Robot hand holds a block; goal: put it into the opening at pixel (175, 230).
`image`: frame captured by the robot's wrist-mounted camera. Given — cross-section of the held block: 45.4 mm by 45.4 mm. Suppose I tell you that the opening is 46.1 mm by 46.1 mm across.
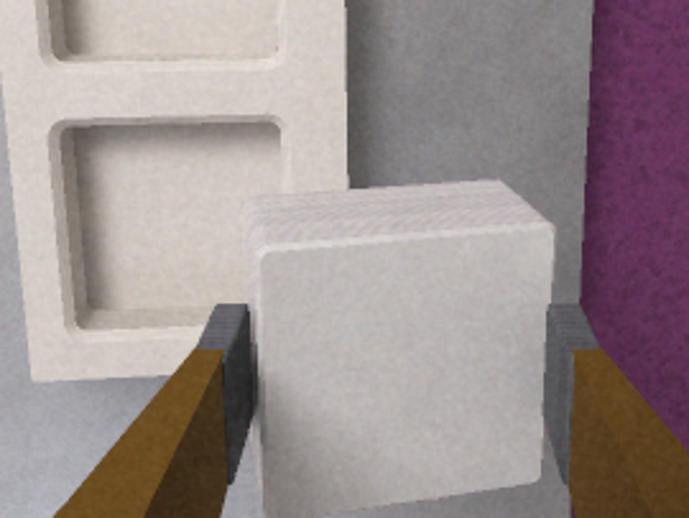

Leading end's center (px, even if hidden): (376, 310)
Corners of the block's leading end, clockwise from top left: (244, 200), (500, 181), (491, 407), (254, 438)
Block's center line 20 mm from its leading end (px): (405, 365)
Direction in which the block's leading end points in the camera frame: [-0.24, -0.27, 0.93]
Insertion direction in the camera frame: [-0.11, -0.23, 0.97]
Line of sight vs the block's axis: 28°
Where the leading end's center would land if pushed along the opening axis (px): (359, 230)

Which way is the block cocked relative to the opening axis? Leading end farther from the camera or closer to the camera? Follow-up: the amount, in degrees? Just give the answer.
Closer, 2°

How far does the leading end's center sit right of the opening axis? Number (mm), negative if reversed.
39.5

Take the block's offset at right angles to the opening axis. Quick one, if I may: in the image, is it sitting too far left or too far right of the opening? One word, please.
right

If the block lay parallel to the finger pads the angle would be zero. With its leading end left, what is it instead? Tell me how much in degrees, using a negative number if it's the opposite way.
14

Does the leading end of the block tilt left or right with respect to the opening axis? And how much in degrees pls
Left, 8°

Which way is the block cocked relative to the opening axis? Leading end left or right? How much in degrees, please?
Left, 8°
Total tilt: 8°
